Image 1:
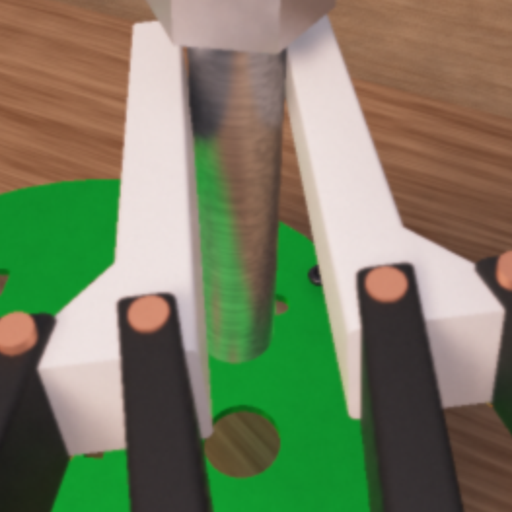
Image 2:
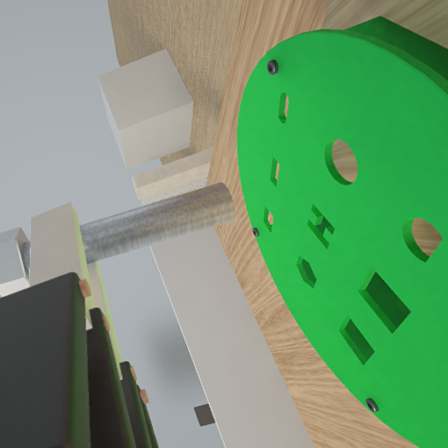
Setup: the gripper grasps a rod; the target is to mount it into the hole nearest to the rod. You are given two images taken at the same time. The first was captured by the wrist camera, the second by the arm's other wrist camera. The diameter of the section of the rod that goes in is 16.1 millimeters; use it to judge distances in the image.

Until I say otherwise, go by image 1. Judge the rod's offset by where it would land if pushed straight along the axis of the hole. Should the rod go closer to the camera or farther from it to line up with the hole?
Farther
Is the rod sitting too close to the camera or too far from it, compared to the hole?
Too close
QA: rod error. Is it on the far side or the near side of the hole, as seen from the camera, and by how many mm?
Near side, 0.9 mm
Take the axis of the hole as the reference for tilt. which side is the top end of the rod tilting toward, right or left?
right
